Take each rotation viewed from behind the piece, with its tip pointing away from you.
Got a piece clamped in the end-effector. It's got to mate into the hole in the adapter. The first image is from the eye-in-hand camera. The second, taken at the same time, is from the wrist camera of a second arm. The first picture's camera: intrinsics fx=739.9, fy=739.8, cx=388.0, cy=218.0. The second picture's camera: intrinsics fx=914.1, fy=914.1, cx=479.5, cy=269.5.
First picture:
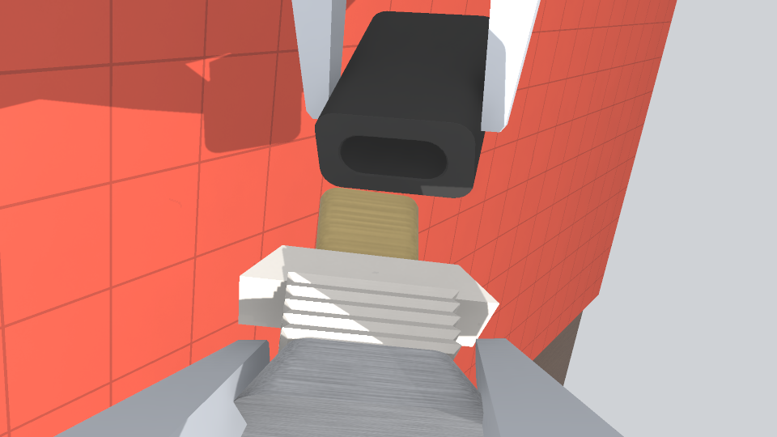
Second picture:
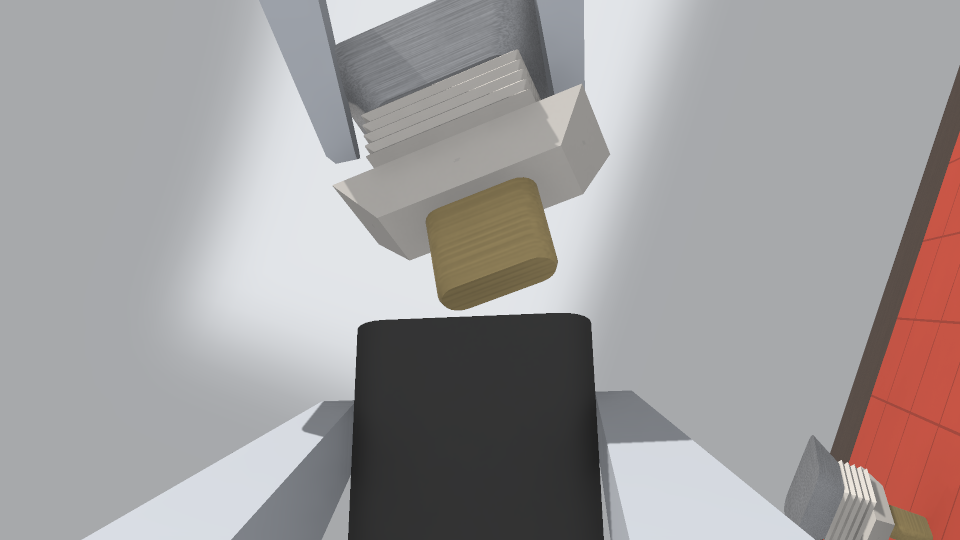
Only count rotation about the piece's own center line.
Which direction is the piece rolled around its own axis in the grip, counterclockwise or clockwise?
clockwise
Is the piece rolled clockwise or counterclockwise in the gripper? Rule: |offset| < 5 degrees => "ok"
clockwise
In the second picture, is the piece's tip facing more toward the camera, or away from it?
toward
